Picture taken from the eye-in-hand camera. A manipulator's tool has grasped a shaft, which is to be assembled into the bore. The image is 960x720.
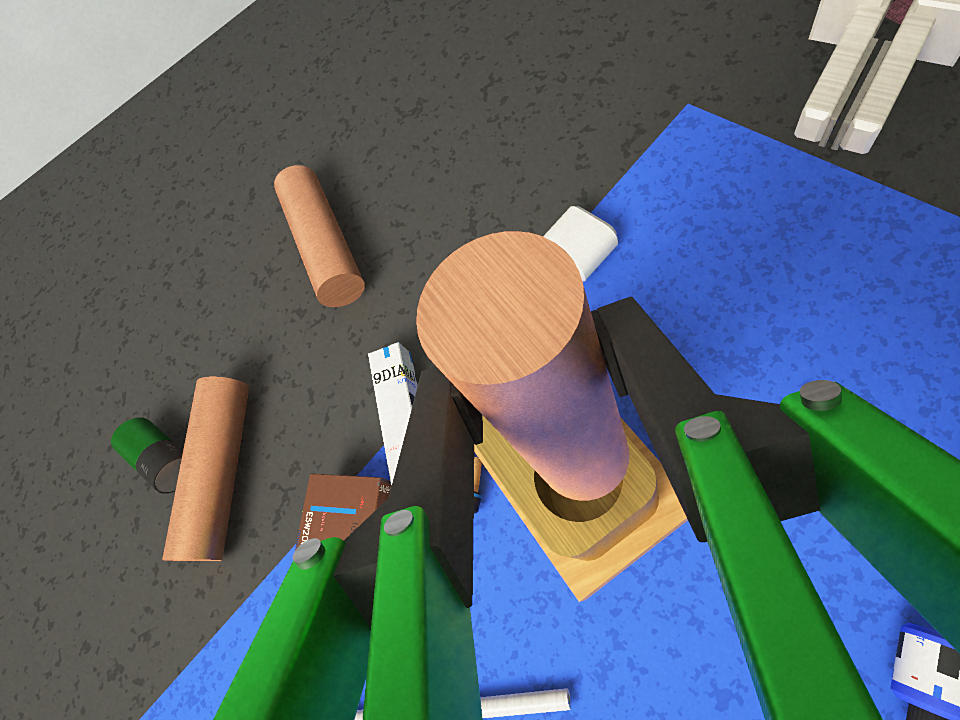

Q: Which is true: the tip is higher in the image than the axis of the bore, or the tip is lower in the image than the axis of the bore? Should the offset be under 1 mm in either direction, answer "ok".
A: higher

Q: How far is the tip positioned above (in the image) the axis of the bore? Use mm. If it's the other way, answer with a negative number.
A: 2.8

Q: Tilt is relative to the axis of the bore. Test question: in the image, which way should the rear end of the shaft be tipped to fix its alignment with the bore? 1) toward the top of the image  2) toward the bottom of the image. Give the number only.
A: 2

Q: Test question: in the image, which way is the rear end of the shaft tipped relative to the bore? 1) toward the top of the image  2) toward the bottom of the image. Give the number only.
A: 1

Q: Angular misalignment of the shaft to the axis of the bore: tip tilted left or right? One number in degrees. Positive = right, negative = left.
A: 0
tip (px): (582, 454)
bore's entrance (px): (577, 476)
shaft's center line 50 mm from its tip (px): (554, 405)
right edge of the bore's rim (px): (622, 473)
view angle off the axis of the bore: 12°
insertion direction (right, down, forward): [0.30, 0.35, 0.89]
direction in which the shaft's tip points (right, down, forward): [0.30, 0.40, 0.86]
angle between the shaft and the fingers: 54°
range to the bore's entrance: 21.6 cm

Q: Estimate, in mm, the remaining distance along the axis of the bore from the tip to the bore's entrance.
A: Hard to tell from nearly end-on: probably 21 to 44 mm. A look from the side would settle it.
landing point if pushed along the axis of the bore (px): (591, 467)
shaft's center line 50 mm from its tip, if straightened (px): (555, 415)
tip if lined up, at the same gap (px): (566, 463)
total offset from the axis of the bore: 6.2 mm
